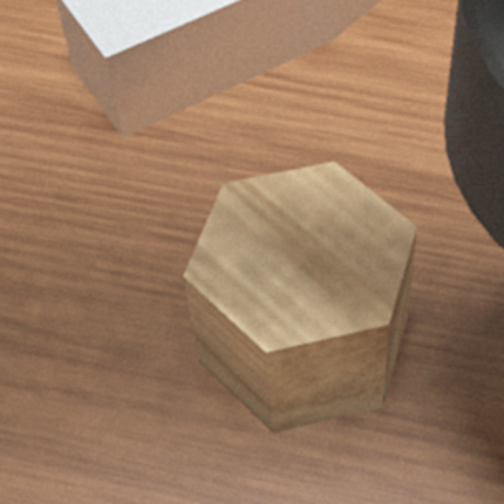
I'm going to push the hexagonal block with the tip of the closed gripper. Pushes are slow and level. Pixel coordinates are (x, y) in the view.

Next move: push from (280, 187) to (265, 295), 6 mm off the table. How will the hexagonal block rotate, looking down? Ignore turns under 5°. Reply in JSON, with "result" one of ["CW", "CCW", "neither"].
{"result": "CCW"}
